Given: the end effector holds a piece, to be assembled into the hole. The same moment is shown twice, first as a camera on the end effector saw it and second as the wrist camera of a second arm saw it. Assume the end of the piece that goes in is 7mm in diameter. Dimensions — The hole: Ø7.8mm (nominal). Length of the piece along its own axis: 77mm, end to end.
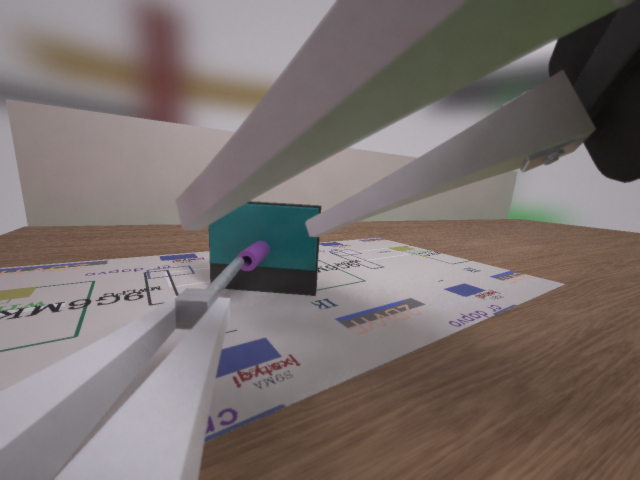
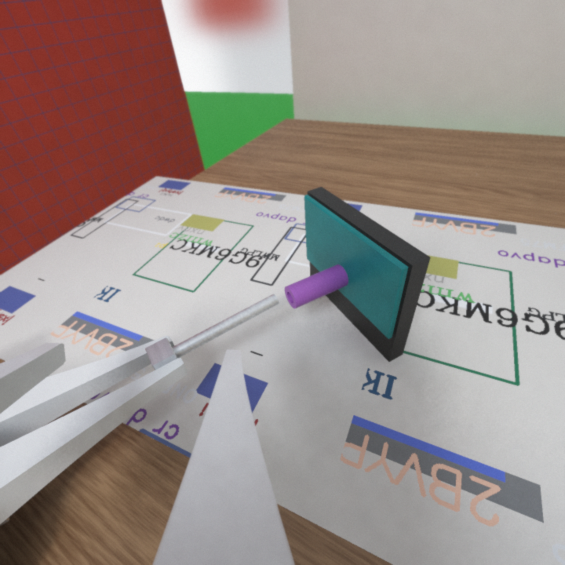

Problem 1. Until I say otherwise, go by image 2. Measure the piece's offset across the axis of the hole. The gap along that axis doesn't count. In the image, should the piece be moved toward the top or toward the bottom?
Bottom
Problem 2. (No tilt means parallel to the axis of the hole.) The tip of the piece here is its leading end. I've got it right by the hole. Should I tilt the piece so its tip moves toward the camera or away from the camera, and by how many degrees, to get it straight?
Tip toward the camera, 3°
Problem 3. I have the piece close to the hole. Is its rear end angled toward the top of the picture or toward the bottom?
Bottom
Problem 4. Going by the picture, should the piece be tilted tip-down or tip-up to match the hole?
tip-down
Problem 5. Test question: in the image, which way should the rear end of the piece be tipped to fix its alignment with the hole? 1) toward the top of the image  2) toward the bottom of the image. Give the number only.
1
